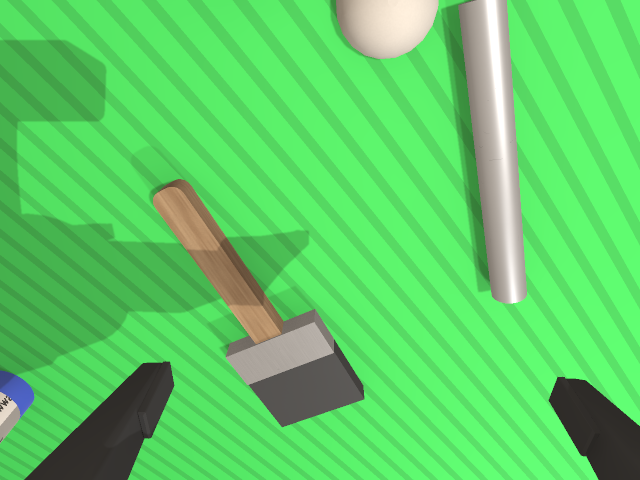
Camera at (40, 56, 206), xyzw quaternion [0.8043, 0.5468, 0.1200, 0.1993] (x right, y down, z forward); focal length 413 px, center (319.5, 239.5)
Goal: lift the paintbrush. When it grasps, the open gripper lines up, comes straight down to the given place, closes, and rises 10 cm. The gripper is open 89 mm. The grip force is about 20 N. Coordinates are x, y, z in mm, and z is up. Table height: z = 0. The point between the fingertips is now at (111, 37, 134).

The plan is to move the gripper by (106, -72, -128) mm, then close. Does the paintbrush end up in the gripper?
Yes

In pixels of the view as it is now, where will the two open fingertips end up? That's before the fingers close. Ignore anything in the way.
(229, 369) and (365, 375)

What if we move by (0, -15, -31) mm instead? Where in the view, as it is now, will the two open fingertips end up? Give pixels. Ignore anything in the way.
(164, 312) and (452, 323)

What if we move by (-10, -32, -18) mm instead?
(78, 331) and (396, 343)

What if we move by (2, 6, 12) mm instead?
(181, 416) and (609, 433)
